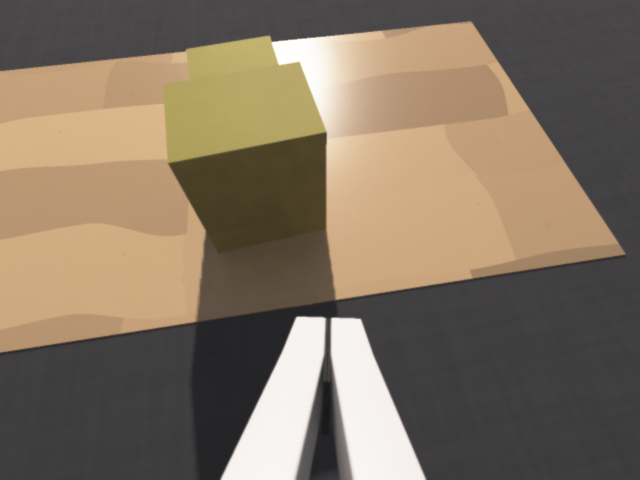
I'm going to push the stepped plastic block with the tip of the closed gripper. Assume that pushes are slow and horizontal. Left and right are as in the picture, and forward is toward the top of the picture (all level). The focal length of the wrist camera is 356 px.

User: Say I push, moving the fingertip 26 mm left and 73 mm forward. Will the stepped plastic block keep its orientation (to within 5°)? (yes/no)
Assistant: yes

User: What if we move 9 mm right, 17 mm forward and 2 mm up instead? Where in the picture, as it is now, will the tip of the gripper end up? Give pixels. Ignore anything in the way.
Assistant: (354, 285)

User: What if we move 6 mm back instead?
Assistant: (328, 361)
